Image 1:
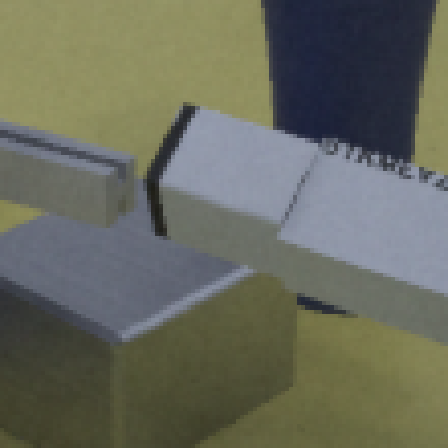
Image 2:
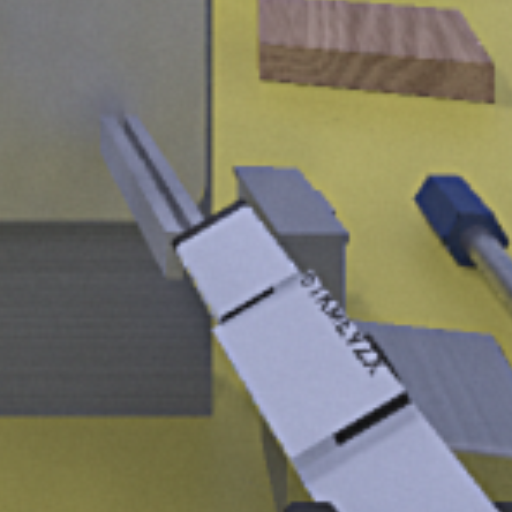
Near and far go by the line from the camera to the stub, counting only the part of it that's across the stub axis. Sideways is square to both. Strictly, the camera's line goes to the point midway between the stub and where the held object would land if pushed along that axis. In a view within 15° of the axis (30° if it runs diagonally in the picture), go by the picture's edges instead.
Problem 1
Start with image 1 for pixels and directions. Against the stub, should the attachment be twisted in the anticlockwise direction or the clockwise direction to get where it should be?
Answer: clockwise
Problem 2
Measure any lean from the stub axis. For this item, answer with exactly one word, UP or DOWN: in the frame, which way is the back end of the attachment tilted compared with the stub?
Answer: DOWN
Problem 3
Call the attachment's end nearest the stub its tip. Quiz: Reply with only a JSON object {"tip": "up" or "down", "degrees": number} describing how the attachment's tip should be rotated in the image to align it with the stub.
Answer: {"tip": "down", "degrees": 3}
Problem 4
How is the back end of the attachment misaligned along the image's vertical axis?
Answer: Tilted down
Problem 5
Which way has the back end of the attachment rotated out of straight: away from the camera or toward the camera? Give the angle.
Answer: Away from the camera, 8°
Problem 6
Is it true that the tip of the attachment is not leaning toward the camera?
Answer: No
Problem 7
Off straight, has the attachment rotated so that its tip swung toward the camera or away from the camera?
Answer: Toward the camera
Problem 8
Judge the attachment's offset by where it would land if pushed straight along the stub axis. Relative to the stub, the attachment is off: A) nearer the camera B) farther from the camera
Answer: B
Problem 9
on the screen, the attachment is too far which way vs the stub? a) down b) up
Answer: b
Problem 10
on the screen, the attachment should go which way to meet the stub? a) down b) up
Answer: a
